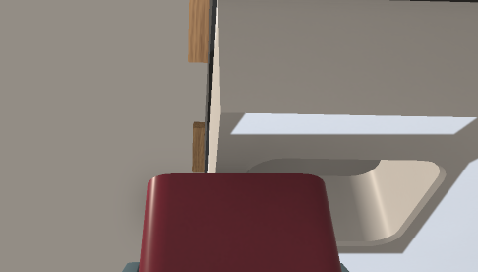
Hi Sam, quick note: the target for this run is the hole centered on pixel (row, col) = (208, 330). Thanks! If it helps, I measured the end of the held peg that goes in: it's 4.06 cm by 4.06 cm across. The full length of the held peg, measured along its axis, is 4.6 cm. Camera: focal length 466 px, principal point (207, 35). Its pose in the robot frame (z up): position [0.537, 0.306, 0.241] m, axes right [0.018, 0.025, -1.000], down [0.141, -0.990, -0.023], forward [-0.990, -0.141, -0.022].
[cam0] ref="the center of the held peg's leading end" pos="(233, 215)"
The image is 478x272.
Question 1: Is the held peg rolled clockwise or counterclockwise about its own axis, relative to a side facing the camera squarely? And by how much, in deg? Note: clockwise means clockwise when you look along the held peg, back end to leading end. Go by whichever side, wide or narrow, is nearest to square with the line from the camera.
3 degrees clockwise

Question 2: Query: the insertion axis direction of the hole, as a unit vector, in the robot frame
[-0.81, 0.59, 0.00]

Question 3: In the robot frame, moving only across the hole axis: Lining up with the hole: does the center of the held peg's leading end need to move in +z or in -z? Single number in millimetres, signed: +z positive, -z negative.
-24.4

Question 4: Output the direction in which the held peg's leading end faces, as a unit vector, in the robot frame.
[-0.81, 0.59, 0.00]

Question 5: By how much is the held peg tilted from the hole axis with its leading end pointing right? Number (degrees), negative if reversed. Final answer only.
0

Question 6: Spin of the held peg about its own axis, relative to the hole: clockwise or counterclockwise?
Counterclockwise

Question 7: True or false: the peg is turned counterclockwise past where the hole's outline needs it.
True
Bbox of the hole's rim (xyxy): [236, 160, 452, 245]
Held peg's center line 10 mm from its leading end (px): (235, 256)
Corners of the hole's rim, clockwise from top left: (251, 160), (452, 163), (390, 245), (236, 243)
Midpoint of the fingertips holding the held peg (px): (234, 271)
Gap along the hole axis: 1.5 mm
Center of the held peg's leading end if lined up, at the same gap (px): (331, 214)
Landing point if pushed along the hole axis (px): (233, 209)
